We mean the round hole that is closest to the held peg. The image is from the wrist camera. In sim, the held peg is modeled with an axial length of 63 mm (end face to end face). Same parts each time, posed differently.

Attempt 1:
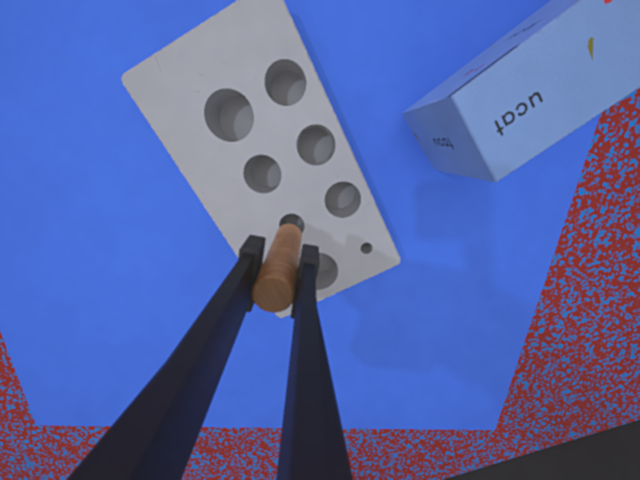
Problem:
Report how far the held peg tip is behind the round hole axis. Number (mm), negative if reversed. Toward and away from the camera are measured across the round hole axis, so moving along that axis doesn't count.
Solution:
0.2

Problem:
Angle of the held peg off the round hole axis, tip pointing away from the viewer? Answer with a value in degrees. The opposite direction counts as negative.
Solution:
0.0
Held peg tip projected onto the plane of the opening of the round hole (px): (291,226)
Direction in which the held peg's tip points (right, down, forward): [-0.02, -0.32, 0.95]

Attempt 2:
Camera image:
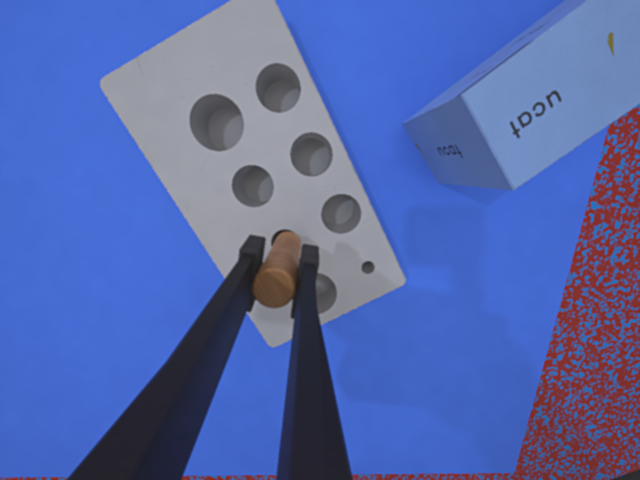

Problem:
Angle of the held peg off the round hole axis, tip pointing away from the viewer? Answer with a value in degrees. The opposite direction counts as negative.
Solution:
1.1
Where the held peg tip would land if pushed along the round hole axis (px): (288,243)
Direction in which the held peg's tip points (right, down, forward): [-0.03, -0.22, 0.97]
